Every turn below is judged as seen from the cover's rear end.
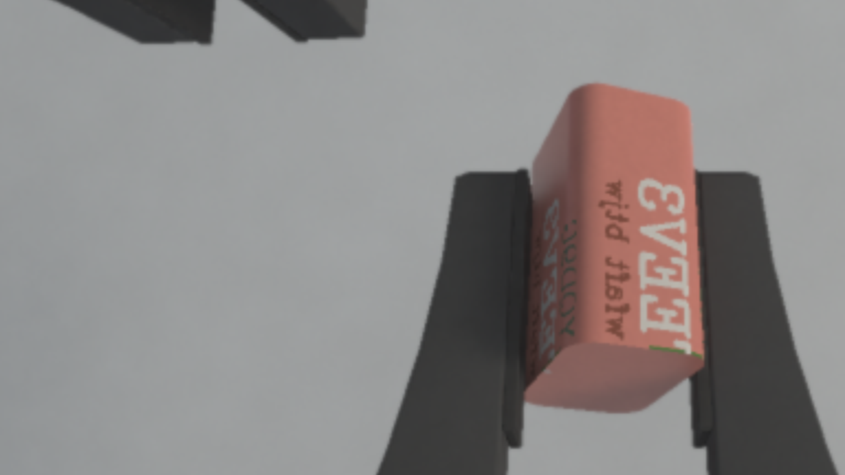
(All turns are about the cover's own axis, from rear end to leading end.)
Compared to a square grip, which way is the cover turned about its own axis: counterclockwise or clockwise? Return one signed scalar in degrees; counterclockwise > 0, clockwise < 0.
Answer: -20

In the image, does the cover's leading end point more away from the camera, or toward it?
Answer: Away

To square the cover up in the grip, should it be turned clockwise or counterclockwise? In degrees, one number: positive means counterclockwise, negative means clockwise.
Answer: 20
